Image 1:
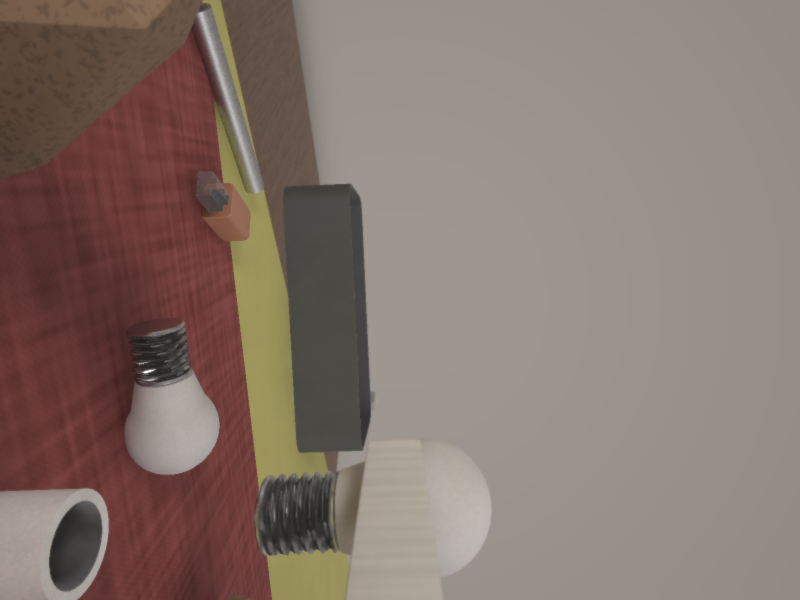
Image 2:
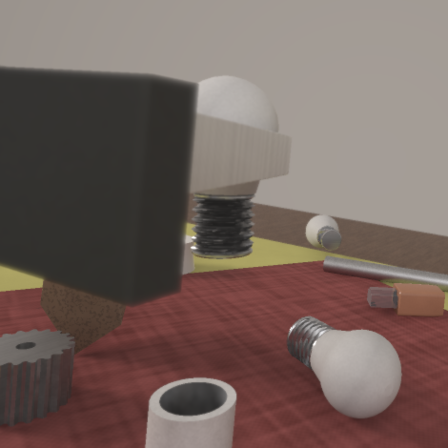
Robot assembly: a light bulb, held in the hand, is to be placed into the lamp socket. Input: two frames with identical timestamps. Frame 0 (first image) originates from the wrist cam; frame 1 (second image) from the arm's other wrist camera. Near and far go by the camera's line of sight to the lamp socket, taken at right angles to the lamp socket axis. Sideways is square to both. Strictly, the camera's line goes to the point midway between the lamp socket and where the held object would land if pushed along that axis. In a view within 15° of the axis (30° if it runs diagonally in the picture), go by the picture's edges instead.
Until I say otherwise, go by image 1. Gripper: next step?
Swing the light bulb's tail end 3.1 degrees to the far side, pivoting on its leading end. Shift the light bulb 4.8 mm toward the bottom of the picture and 3.1 mm to the near side. Then slide it straight in.
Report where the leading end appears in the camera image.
(266, 514)
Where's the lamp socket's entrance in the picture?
(77, 544)
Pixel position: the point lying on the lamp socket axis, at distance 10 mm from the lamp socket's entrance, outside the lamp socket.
(124, 543)
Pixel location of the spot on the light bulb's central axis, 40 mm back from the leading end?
(448, 503)
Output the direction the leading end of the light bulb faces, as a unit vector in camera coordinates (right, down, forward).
[-0.99, 0.08, 0.06]
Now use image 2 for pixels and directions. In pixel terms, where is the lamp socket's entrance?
(194, 397)
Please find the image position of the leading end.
(222, 252)
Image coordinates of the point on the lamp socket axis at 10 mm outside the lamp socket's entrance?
(197, 362)
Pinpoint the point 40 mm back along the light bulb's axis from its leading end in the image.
(228, 109)
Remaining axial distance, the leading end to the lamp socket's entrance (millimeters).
39.1 mm
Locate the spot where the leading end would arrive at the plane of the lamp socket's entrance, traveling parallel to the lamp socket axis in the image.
(210, 389)
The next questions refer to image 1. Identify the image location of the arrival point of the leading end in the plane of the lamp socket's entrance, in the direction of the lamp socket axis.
(91, 520)
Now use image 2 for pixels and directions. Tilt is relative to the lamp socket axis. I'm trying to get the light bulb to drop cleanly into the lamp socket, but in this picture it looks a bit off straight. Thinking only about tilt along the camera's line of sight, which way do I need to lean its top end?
Toward the camera
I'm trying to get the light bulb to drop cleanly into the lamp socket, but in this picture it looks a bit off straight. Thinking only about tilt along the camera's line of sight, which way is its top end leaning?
Away from the camera
